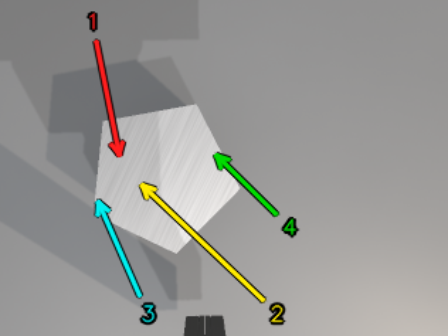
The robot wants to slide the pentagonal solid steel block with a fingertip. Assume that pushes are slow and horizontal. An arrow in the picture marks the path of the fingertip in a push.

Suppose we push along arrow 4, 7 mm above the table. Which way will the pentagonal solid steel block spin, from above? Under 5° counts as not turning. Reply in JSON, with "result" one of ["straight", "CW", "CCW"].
{"result": "CCW"}
